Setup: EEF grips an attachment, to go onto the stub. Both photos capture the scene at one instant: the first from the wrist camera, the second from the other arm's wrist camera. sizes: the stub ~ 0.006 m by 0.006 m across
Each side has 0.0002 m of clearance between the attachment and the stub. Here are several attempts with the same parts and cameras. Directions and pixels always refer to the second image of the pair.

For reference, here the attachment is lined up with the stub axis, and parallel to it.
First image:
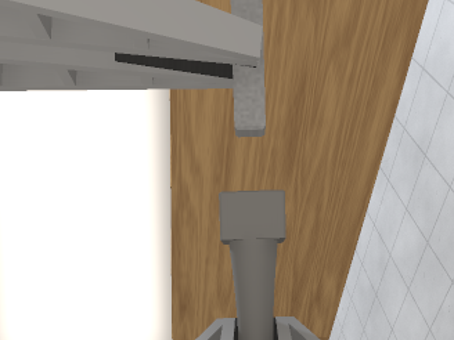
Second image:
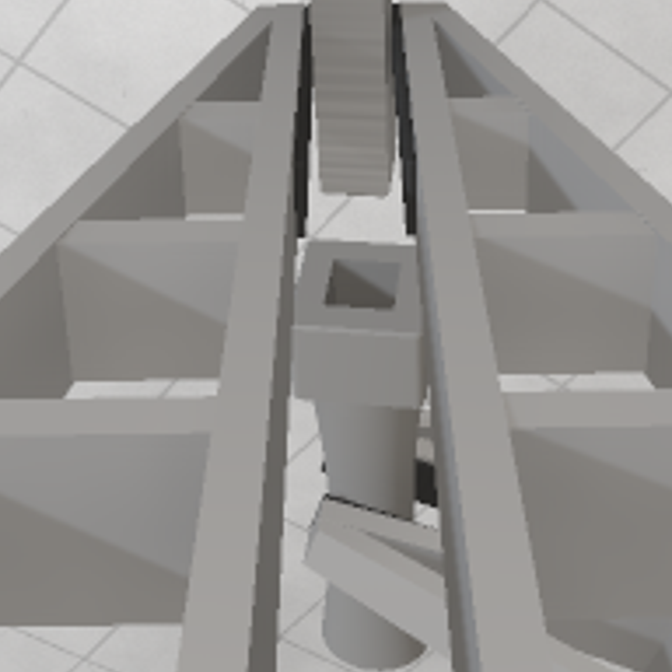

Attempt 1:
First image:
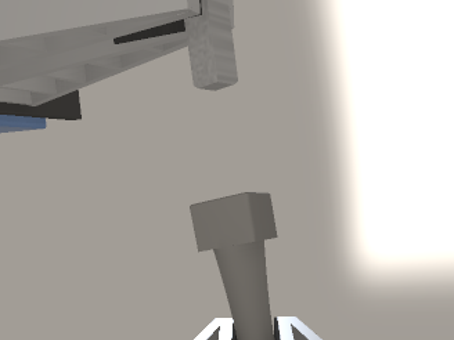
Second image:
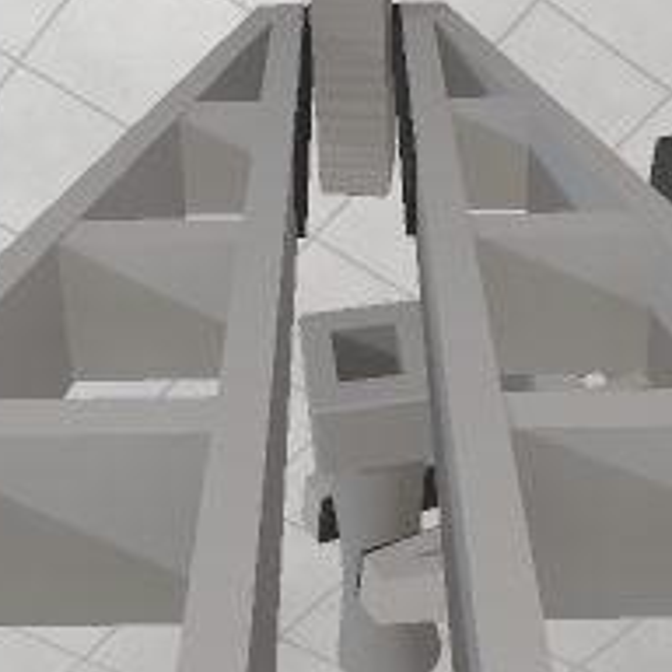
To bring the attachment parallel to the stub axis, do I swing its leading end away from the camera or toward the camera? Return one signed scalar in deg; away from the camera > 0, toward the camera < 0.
4

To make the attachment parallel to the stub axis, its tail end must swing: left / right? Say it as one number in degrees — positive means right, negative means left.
-1

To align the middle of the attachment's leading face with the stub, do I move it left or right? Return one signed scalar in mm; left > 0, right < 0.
0.2

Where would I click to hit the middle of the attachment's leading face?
x=367, y=352

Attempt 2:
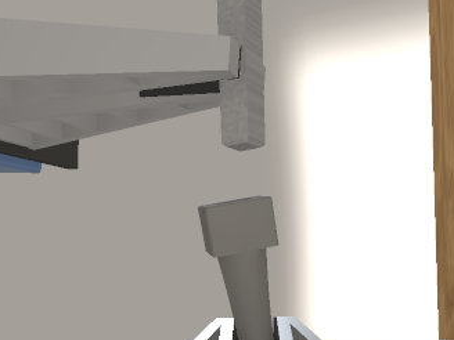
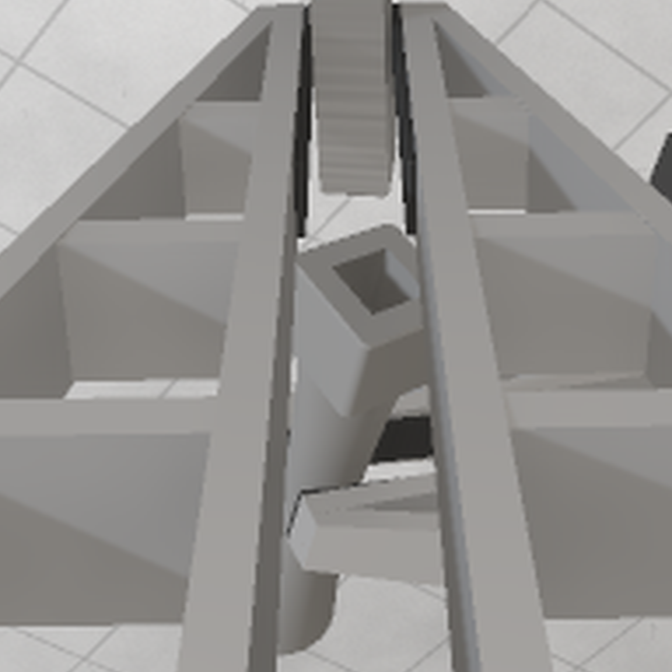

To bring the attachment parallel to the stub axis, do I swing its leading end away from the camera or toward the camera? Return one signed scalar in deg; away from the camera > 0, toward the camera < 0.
2

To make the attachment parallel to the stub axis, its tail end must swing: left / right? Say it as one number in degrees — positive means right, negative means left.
13

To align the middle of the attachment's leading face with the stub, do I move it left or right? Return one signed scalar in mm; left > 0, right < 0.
1.6

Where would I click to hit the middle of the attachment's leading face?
x=379, y=280

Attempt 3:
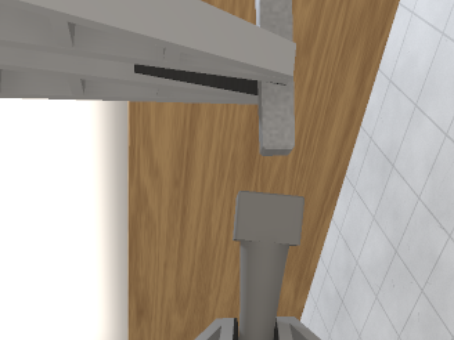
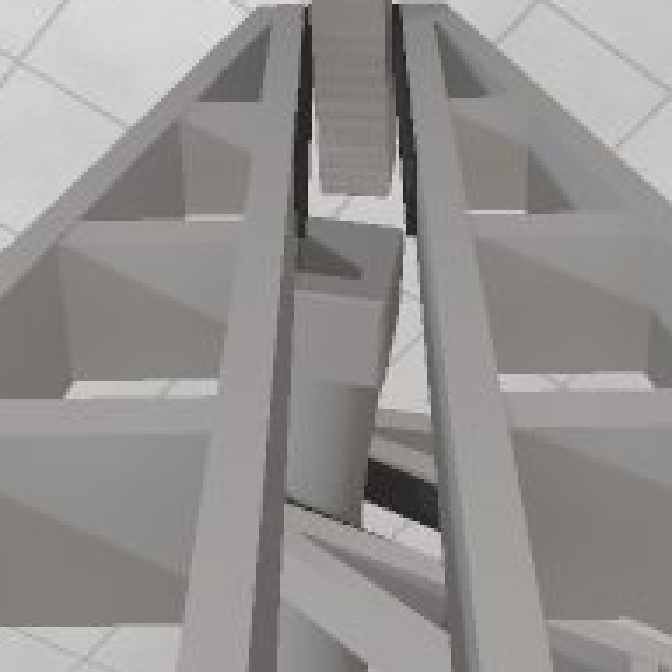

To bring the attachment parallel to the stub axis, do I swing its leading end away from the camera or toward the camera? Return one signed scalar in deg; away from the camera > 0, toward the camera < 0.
-6

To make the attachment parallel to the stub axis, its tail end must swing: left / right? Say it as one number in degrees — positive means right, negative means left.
5

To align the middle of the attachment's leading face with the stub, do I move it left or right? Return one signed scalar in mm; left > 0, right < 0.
-3.0

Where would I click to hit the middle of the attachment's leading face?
x=329, y=254

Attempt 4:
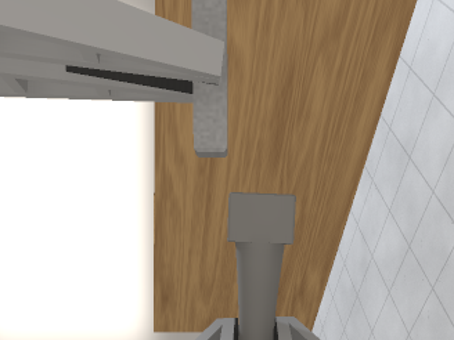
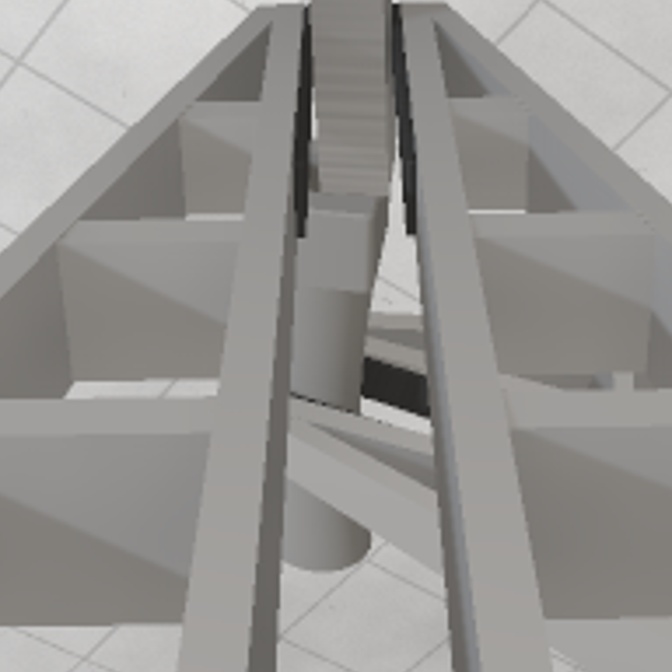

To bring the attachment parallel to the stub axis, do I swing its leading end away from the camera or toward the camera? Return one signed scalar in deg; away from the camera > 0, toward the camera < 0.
-2

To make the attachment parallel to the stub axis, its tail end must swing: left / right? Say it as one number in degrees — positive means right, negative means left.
3

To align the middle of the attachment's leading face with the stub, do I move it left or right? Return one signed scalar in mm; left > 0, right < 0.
-3.6

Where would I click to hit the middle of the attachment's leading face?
x=320, y=172

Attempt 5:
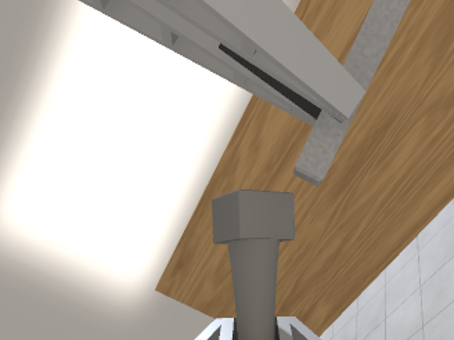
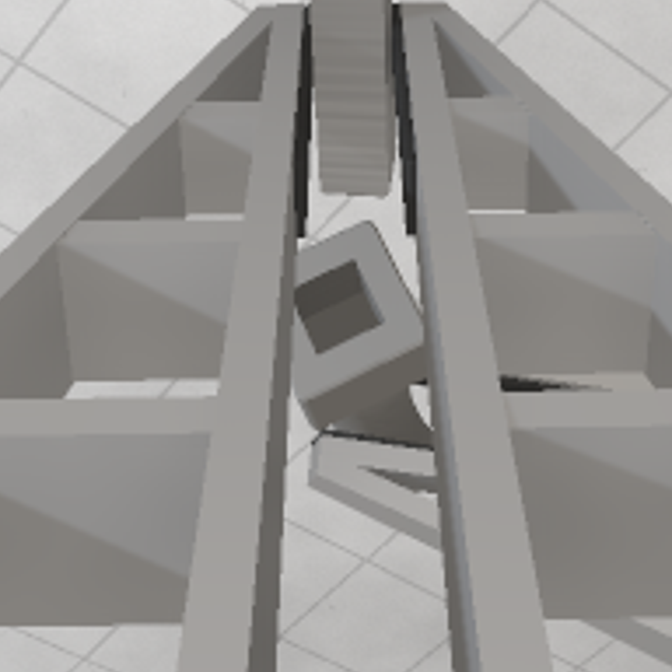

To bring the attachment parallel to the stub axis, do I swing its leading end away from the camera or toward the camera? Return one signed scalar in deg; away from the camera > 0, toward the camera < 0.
27

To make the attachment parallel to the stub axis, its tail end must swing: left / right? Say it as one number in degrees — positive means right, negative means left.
-6

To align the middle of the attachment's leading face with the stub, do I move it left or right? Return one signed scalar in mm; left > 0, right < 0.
-2.5

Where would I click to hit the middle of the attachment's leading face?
x=336, y=306
